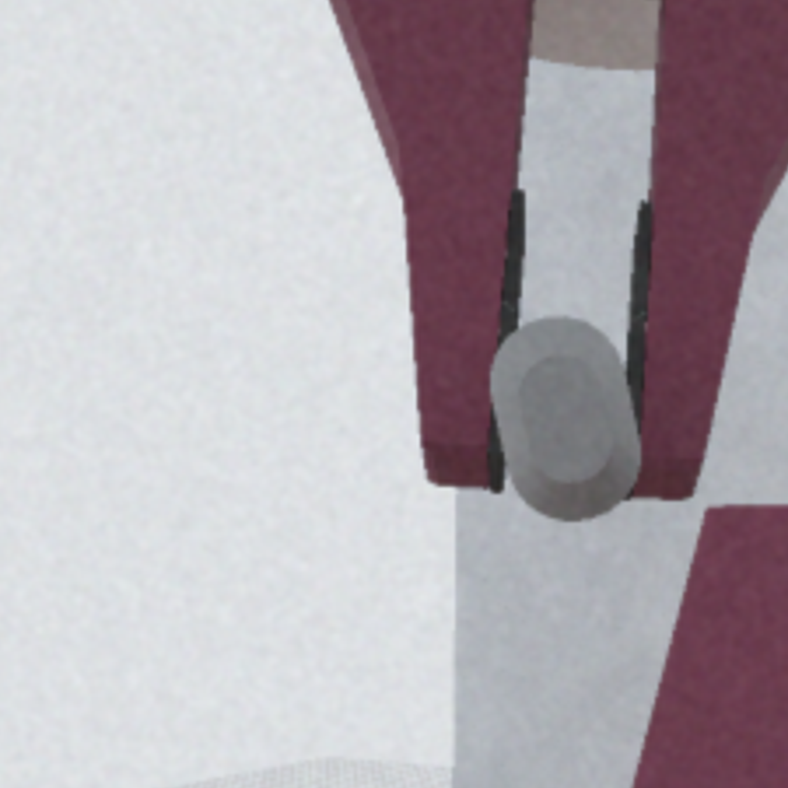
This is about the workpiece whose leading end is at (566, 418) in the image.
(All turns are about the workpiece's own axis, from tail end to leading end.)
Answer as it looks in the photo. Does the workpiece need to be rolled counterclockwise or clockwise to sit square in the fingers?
Clockwise
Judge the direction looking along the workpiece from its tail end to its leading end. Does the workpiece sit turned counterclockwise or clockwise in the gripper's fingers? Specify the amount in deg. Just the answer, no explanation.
16° clockwise
